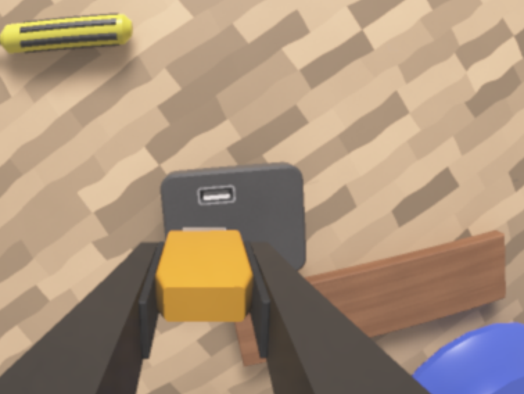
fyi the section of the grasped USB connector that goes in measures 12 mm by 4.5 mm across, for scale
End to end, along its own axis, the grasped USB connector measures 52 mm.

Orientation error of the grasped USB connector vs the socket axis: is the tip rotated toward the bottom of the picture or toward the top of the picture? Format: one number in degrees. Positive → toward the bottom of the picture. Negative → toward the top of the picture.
0

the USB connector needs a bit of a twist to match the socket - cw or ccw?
ccw

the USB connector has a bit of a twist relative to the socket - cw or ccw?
cw

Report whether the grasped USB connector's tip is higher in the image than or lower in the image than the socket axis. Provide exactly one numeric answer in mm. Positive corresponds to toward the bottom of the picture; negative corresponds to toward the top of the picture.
3.2

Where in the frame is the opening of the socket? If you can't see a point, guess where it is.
(216, 195)

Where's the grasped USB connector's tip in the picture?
(204, 235)

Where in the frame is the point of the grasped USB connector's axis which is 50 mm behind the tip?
(204, 300)

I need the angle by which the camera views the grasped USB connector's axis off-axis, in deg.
14 degrees

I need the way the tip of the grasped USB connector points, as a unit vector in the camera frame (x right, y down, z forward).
[-0.01, -0.20, 0.98]

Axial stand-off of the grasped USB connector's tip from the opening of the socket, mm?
Hard to tell from nearly end-on: probably 41 to 60 mm. A side view would help.

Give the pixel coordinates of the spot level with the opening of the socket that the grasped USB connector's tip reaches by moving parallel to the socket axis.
(203, 203)
